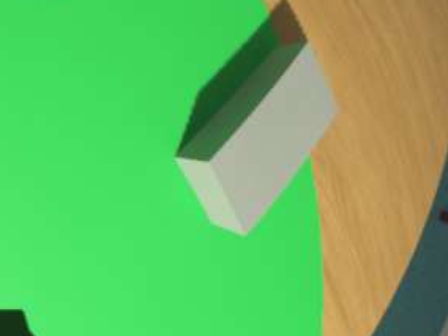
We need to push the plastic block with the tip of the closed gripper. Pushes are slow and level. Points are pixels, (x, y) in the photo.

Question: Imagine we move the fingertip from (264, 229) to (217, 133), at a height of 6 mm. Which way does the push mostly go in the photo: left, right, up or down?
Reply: up

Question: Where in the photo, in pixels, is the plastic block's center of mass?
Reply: (266, 131)

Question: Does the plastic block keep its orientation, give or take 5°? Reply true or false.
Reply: false
